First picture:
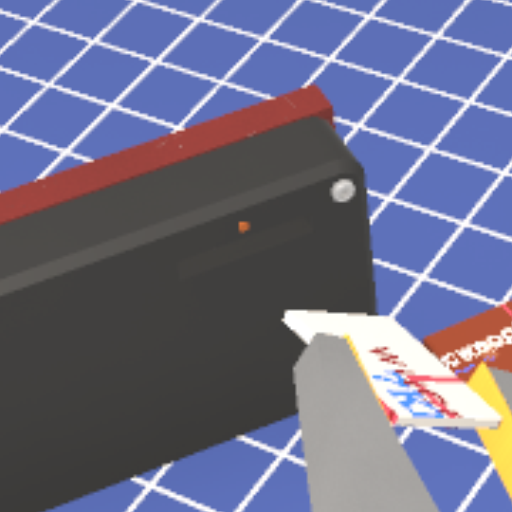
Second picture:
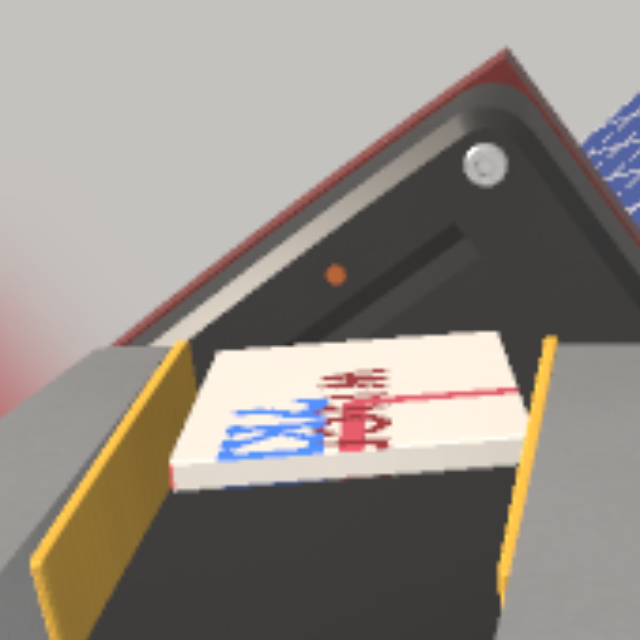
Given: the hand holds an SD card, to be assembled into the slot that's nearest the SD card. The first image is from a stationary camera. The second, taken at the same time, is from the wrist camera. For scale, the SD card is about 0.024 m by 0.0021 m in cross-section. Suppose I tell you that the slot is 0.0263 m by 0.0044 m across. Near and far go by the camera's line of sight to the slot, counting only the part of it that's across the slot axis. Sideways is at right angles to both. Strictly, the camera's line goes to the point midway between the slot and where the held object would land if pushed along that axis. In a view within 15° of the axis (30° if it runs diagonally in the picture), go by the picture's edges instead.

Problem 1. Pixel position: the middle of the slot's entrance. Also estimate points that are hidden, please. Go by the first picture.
[246, 246]
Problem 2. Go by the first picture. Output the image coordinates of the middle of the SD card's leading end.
[337, 317]
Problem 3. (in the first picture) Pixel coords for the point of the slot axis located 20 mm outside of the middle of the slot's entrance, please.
[291, 315]
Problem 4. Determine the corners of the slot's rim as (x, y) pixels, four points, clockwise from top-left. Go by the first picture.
[177, 262], [311, 213], [313, 231], [179, 280]
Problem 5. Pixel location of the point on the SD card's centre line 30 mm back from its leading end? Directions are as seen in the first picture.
[442, 415]
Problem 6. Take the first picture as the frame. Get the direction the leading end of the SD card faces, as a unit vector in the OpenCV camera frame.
[-0.53, -0.42, 0.74]
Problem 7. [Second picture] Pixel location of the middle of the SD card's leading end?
[357, 352]
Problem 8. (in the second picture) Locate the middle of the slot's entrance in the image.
[366, 311]
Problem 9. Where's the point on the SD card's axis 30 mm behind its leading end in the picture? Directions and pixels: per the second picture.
[352, 455]
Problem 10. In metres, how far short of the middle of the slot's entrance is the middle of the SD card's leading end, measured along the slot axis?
0.027 m
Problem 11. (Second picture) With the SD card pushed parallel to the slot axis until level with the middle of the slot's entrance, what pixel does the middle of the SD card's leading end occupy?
[390, 259]
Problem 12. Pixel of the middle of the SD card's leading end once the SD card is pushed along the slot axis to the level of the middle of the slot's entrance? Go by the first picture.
[272, 224]
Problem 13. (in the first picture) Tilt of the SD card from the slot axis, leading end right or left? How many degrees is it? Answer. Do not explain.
Left, 10°
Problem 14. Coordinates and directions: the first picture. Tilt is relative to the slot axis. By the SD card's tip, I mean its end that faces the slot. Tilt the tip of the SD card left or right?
Right
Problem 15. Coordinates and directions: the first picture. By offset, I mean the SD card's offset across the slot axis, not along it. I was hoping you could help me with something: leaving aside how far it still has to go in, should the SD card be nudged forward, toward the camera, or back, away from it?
back
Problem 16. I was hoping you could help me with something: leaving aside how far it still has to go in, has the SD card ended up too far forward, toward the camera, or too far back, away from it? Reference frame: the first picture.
forward
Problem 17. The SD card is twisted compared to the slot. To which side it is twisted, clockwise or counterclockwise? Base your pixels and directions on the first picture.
Clockwise
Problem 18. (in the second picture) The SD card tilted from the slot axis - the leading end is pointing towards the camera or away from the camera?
Away
